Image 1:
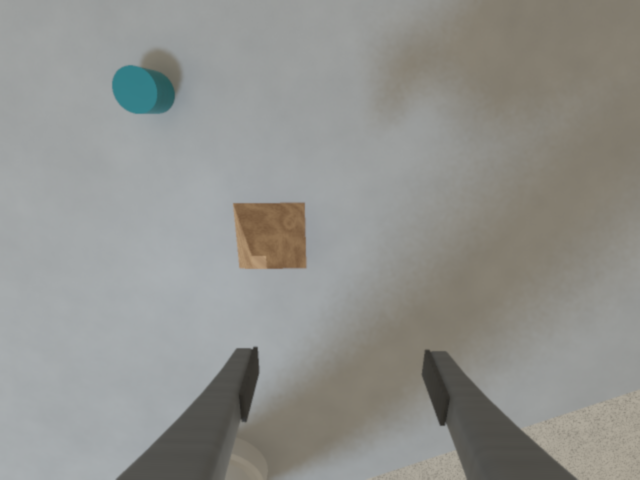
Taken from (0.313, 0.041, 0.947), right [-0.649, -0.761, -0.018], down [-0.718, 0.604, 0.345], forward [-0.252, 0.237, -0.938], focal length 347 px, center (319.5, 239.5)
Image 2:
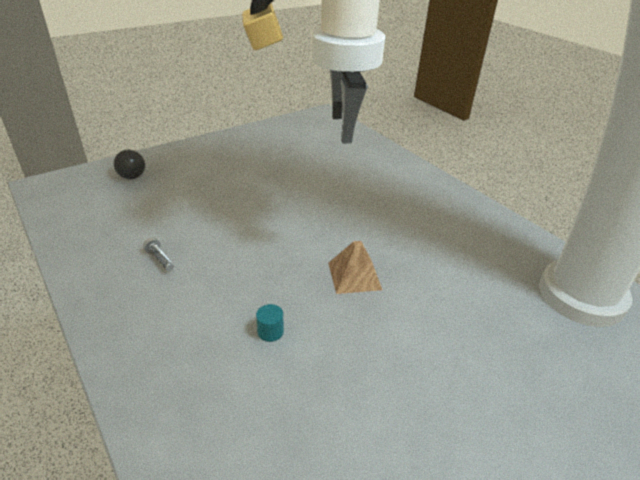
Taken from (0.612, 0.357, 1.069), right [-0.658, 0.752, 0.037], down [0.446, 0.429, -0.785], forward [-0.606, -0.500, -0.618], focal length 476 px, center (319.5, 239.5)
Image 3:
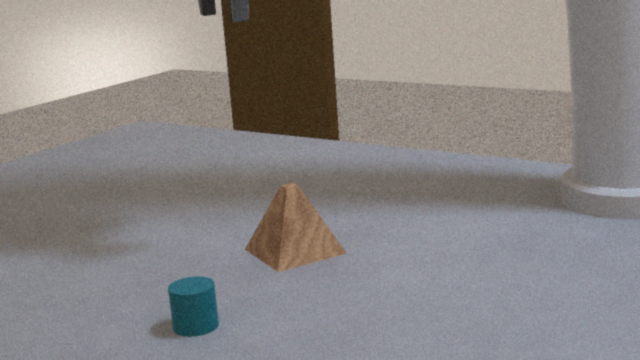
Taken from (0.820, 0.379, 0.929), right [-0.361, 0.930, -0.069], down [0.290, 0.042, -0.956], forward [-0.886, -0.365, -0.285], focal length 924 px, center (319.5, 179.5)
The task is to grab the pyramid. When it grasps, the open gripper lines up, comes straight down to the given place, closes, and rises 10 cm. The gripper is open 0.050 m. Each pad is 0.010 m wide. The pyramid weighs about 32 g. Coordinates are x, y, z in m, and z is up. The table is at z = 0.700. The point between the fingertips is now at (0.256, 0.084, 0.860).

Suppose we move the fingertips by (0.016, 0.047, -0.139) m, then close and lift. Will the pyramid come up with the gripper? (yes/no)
yes
